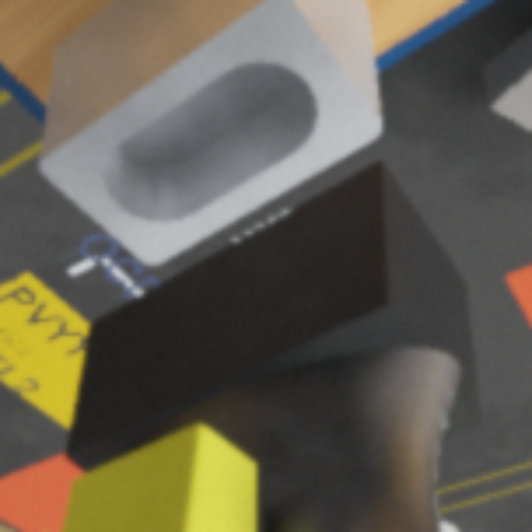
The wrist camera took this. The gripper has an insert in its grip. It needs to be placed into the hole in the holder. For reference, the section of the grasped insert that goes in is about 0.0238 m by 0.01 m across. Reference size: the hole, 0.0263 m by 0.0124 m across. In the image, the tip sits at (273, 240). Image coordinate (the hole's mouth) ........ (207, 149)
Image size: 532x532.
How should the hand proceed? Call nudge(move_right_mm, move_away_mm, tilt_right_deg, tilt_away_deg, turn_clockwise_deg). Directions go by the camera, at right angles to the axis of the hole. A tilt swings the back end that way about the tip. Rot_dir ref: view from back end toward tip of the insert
nudge(-7.1, -4.2, 3, 4, 0)
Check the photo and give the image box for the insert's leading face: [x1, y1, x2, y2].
[225, 207, 321, 271]
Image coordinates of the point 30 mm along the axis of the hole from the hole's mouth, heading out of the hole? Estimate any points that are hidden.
(203, 368)
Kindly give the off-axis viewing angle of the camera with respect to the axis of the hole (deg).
40 deg
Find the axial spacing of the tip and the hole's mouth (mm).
9.4 mm
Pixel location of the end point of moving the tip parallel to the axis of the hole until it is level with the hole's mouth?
(271, 179)
